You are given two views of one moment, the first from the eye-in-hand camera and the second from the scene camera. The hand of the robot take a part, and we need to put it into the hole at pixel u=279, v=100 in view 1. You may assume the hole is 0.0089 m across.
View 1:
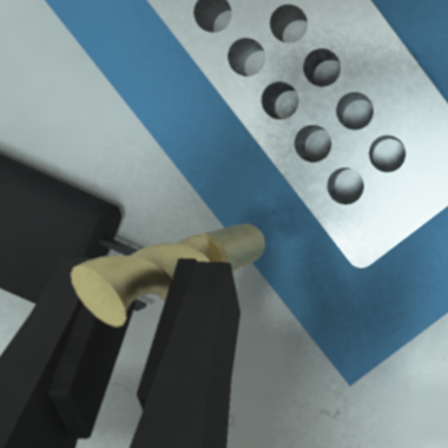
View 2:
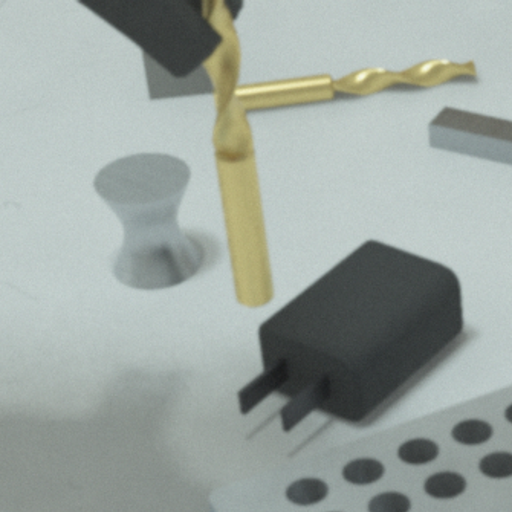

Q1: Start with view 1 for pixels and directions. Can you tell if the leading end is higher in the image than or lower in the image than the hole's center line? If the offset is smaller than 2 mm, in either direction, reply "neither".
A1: Lower

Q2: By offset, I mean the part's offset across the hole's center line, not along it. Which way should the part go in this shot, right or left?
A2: It should go right.

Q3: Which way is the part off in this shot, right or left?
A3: It's off to the left.

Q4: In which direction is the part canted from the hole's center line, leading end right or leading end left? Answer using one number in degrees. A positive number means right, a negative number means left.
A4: 0
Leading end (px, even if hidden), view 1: (245, 243)
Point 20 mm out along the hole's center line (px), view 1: (264, 91)
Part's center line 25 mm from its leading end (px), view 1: (216, 253)
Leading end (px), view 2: (255, 298)
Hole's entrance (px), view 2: (418, 451)
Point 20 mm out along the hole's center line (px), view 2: (411, 374)
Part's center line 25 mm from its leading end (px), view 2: (240, 192)
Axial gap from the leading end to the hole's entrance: 35.2 mm
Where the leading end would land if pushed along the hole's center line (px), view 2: (275, 435)
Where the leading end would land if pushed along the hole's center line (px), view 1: (276, 232)

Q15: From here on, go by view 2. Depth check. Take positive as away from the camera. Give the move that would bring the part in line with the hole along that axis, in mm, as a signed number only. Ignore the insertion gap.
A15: -10.7
